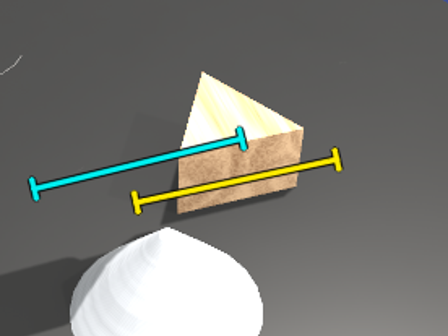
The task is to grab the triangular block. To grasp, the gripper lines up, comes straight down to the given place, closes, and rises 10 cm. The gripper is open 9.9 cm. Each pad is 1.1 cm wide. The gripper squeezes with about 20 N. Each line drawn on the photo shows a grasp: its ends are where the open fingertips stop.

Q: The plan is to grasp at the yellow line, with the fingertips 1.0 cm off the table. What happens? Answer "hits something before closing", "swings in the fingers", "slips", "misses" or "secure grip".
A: secure grip
